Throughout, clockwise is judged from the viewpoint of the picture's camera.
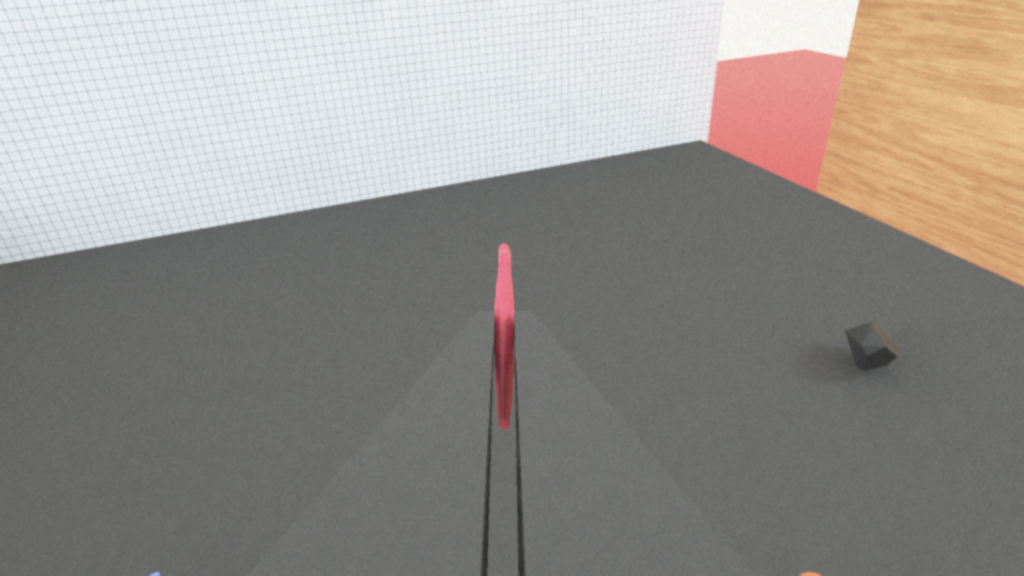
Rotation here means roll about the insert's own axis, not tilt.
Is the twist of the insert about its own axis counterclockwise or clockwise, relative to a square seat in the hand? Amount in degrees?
Counterclockwise, 17°
